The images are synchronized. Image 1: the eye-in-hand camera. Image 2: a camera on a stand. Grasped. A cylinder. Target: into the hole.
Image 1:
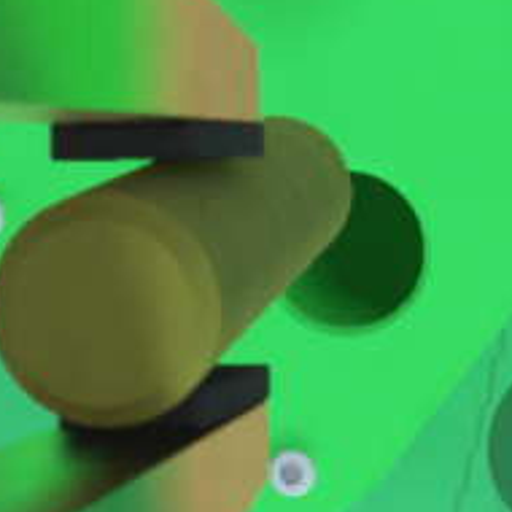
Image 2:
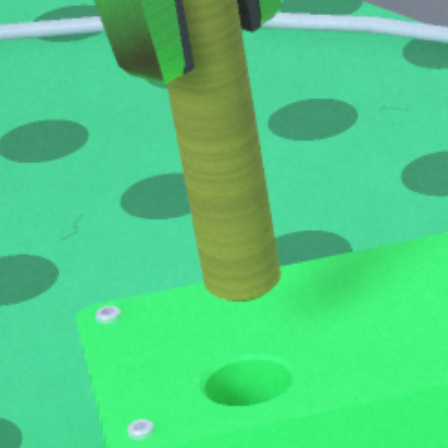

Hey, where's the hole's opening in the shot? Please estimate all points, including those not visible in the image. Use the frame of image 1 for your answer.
(345, 249)
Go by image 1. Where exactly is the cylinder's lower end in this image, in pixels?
(279, 188)
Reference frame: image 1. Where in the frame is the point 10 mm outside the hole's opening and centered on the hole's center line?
(324, 254)
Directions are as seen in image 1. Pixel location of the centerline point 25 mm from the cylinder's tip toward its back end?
(237, 217)
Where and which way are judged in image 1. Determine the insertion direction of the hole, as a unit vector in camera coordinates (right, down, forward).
[0.18, -0.03, 0.98]
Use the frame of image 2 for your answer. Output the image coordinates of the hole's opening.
(247, 379)
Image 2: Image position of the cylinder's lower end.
(243, 283)
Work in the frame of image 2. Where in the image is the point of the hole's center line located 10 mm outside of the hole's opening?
(238, 329)
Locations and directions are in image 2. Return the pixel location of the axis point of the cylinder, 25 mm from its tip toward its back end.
(221, 160)
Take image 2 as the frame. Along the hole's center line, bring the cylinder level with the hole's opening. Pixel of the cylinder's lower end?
(257, 358)
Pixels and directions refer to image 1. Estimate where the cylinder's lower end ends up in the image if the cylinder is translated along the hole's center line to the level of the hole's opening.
(313, 186)
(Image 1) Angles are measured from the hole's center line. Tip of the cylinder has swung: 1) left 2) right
1
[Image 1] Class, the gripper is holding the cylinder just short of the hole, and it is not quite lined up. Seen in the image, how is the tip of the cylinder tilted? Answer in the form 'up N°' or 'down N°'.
up 4°
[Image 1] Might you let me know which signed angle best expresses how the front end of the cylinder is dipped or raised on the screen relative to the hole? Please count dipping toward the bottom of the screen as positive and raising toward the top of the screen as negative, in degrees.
-4°
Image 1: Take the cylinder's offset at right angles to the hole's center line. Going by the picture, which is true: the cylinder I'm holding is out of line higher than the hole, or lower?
higher
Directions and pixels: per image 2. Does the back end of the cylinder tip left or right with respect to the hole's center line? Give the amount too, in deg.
0°
